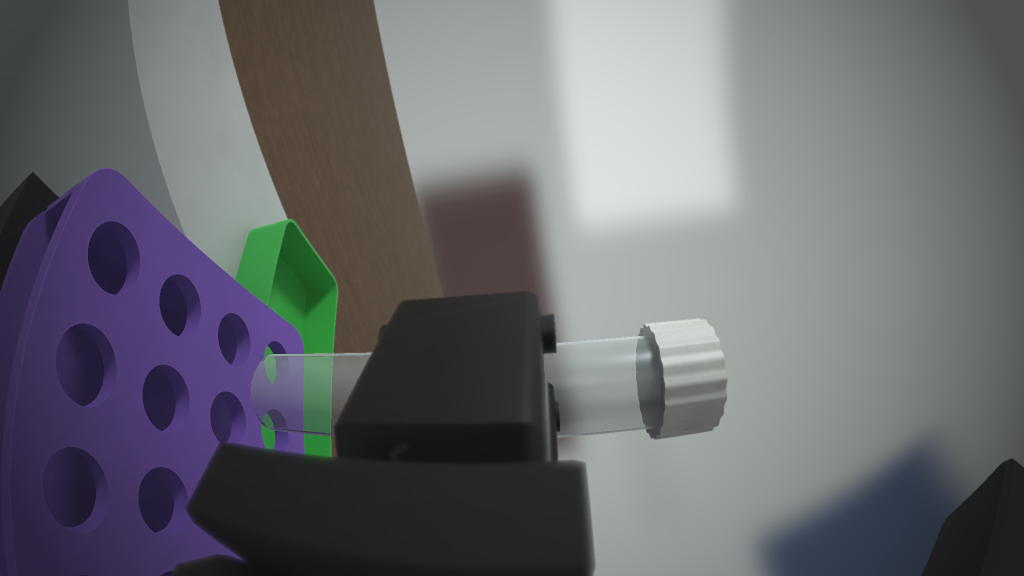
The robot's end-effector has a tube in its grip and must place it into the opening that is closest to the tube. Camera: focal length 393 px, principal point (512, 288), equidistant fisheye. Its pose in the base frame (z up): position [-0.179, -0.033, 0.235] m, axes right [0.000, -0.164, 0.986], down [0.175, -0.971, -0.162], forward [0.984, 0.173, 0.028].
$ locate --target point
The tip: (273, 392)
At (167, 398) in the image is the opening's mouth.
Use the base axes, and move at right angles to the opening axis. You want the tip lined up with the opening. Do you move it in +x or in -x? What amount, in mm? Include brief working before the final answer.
Move down in the image ≈ 0.0 mm, along [-0.01, -1.00, 0.00]
Move away from the camera ≈ 0.0 mm, along [1.00, -0.01, 0.00]
x: 0.0 × -0.01 + 0.0 × 1.0 = 0.0 mm
=> 0.0 mm
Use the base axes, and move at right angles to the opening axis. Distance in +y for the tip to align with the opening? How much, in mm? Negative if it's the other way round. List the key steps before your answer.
Move down in the image ≈ 0.0 mm, along [-0.01, -1.00, 0.00]
Move away from the camera ≈ 0.0 mm, along [1.00, -0.01, 0.00]
y: 0.0 × -1.0 + 0.0 × -0.01 = 0.0 mm
=> 0.0
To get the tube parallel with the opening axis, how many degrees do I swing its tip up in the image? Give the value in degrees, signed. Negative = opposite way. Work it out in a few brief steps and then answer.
Tip at (273, 392)
50 mm back along its center line: (463, 395)
If it were straight, that would be at (464, 369)
The difference has a component of 24.2 px down in the image
At about 4.62 px/mm, that's 24.2 / 4.62 = 5.2 mm
Its tail end leans asin(5.2 / 50) = 6° that way, so its tip points up in the image
=> -6
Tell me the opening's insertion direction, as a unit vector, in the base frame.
[0.00, 0.00, -1.00]
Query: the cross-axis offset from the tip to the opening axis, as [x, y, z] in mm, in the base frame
[0.0, 0.0, 0.0]
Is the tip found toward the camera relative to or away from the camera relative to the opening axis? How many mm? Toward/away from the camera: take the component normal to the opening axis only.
0.0 mm
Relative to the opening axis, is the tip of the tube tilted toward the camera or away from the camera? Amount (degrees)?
5° away
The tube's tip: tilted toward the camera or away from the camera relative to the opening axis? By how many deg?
5° away
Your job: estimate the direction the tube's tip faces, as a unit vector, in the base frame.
[0.10, 0.10, -0.99]
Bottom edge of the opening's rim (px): (171, 432)
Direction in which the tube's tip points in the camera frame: [-0.99, 0.08, 0.08]
